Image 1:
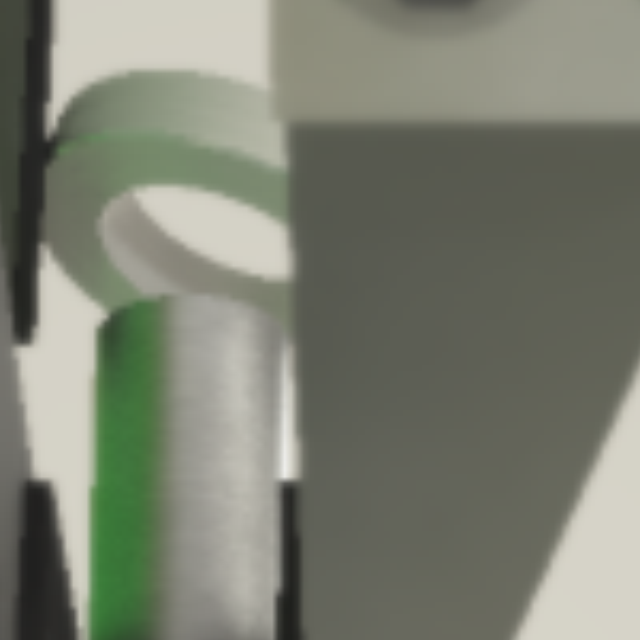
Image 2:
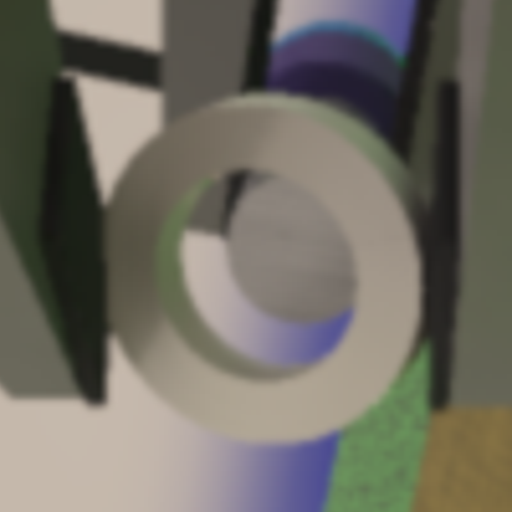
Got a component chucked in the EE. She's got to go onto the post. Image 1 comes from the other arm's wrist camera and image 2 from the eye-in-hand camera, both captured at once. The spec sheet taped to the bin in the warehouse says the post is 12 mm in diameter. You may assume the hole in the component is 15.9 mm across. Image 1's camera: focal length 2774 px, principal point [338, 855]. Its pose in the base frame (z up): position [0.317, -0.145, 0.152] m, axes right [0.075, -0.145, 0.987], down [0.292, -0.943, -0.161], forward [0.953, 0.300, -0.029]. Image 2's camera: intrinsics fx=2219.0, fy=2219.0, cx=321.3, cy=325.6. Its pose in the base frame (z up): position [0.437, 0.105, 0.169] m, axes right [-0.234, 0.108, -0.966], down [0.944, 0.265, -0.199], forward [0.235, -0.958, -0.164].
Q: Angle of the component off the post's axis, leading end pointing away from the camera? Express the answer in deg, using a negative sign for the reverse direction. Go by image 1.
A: -3
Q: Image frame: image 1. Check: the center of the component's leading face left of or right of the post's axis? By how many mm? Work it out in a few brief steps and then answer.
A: Leading end at [218, 266], post at [191, 340]
Gap along the axis ≈ 5.4 mm
Pushed straight on, it lands at [217, 342]
Its miss has a component of 25.4 px right
Scale that way ≈ 16.0 px/mm
Offset = 25.4 / 16.0 = 1.6 mm
Answer: Right, 1.6 mm
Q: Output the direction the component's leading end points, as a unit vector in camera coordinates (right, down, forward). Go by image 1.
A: [-0.31, 0.89, -0.34]
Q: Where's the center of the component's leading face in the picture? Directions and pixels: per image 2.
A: [279, 262]
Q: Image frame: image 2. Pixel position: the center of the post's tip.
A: [303, 248]
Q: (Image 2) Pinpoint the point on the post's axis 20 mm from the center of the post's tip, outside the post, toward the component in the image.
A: [291, 306]
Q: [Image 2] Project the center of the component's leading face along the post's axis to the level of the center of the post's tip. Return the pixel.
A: [282, 248]
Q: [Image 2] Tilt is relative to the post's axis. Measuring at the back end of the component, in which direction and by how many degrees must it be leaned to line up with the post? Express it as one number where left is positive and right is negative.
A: -18°
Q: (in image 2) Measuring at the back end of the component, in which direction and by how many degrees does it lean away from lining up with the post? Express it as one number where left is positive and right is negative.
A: +18°
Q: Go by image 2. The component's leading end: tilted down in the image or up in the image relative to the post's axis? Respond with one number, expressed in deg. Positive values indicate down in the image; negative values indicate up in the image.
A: -1
